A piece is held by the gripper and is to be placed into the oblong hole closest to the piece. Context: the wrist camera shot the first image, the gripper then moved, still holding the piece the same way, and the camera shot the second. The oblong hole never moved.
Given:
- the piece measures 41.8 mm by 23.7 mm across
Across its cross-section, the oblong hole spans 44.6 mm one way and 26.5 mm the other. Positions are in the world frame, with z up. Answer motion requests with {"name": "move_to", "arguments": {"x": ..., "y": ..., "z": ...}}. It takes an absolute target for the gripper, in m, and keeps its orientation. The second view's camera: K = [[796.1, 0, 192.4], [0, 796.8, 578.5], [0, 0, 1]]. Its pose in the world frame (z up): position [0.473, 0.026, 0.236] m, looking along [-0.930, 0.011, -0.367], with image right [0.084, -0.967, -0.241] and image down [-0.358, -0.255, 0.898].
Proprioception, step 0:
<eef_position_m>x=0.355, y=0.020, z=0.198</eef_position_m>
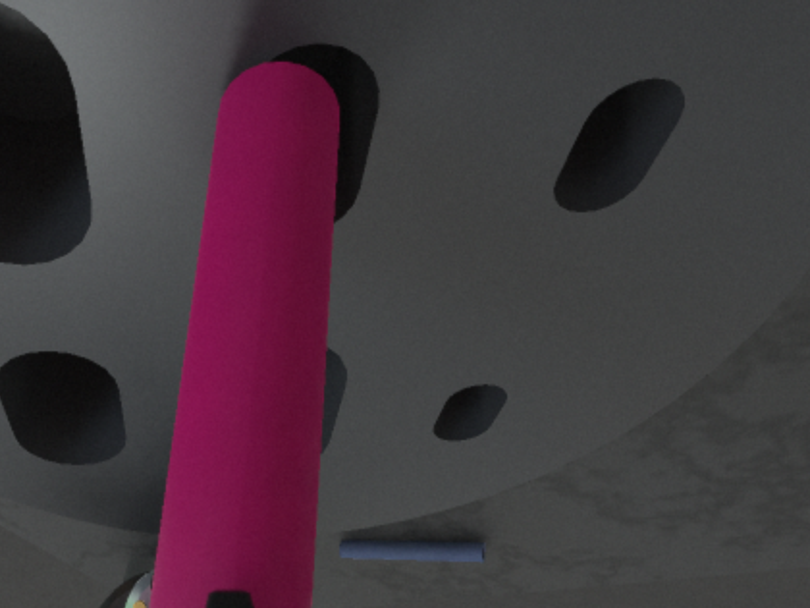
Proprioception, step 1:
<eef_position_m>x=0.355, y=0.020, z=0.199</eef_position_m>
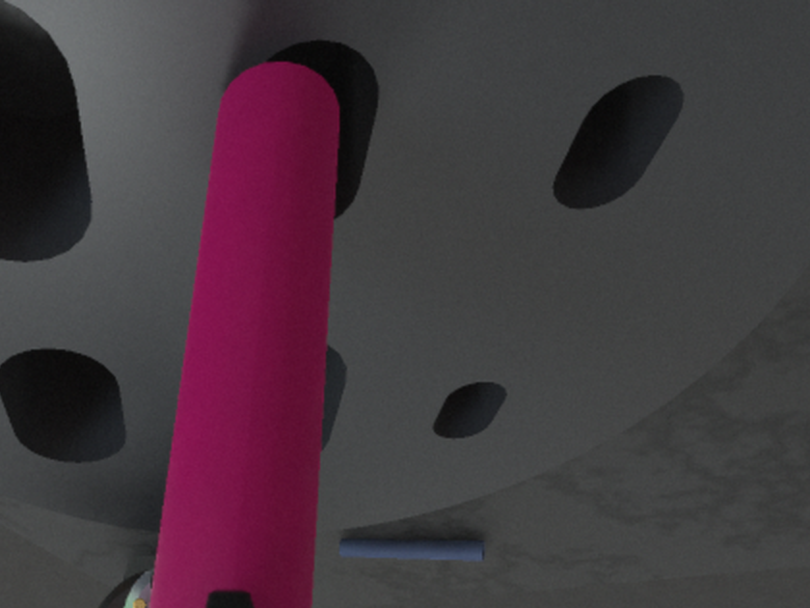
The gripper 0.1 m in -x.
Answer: {"name": "move_to", "arguments": {"x": 0.255, "y": 0.020, "z": 0.199}}
